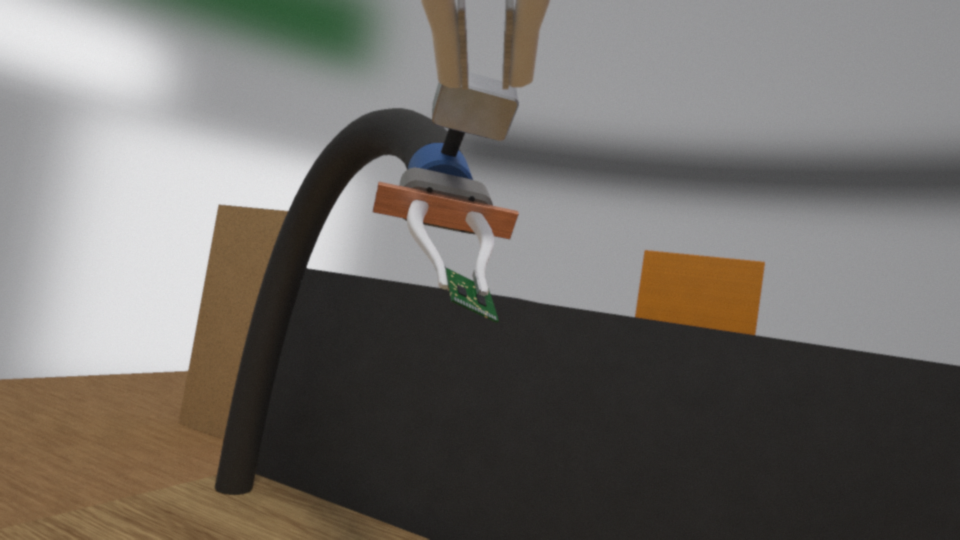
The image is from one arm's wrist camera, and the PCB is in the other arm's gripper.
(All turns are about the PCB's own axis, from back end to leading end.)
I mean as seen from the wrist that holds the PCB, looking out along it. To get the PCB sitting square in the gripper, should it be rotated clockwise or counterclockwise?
clockwise
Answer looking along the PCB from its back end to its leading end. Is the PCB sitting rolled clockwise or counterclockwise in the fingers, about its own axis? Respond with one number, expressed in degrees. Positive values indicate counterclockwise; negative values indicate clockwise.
18
